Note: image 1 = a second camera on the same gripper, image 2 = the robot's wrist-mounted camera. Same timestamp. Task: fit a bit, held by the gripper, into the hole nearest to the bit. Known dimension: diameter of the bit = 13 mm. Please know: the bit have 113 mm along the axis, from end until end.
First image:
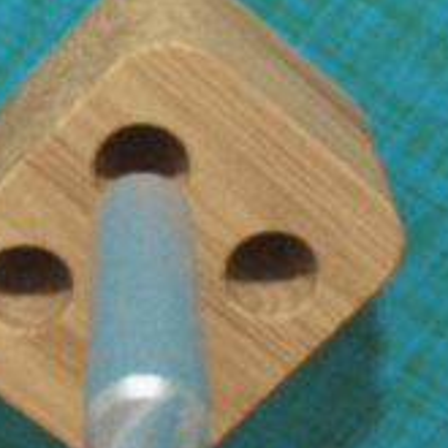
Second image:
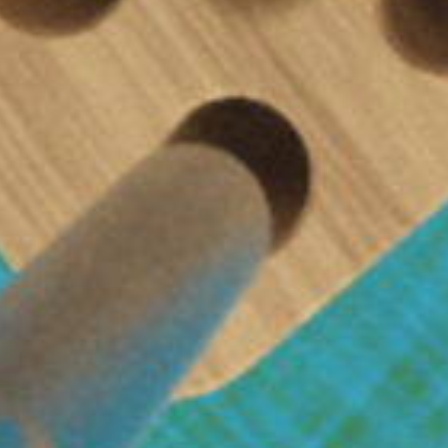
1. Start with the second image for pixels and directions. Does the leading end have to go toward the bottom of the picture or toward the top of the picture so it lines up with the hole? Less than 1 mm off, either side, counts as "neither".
neither
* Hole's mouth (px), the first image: (142, 171)
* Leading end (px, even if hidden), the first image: (142, 215)
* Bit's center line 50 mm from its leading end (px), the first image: (145, 436)
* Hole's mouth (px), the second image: (231, 178)
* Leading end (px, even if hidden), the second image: (190, 226)
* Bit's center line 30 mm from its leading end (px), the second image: (63, 371)
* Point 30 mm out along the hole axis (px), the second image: (126, 299)
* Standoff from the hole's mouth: 13.3 mm
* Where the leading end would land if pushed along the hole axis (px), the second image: (232, 178)
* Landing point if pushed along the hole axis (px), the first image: (141, 171)
